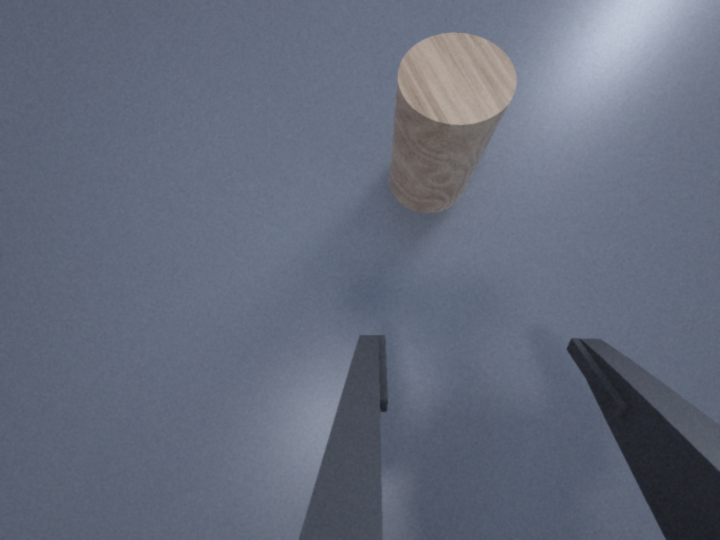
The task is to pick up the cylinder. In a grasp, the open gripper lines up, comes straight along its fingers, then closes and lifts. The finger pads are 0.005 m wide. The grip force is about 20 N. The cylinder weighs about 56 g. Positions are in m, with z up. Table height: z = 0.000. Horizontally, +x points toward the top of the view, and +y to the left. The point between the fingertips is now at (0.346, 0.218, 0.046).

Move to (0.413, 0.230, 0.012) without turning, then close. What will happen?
The fingers miss it, and close on air.

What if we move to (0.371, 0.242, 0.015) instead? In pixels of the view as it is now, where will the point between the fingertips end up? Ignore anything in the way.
(395, 290)

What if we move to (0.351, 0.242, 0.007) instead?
(396, 336)

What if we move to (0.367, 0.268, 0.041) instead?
(331, 285)

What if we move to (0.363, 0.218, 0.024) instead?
(455, 302)

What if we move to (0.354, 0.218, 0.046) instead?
(473, 317)

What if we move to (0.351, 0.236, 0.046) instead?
(421, 324)

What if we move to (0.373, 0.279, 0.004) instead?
(319, 291)

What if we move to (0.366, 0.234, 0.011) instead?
(411, 301)
